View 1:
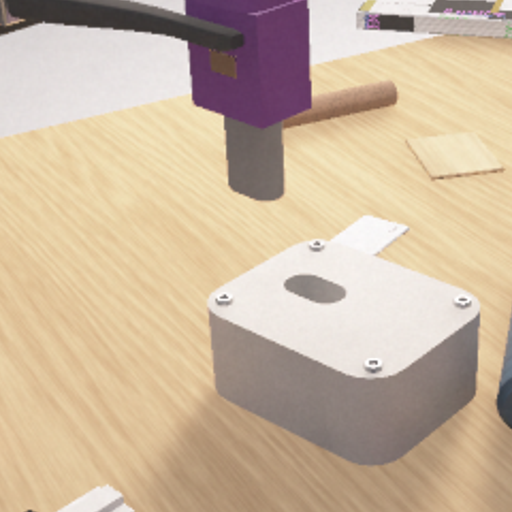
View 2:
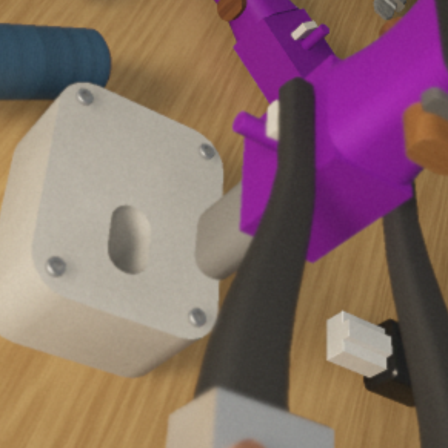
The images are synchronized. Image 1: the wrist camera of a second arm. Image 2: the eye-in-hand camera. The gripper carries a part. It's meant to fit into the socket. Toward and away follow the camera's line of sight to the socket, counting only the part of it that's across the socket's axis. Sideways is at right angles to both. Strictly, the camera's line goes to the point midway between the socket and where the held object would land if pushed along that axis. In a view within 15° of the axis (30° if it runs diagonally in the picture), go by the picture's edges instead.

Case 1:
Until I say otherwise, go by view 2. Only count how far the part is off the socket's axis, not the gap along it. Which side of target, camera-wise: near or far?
Near.
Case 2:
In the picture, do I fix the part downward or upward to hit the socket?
Fix it upward in the picture.
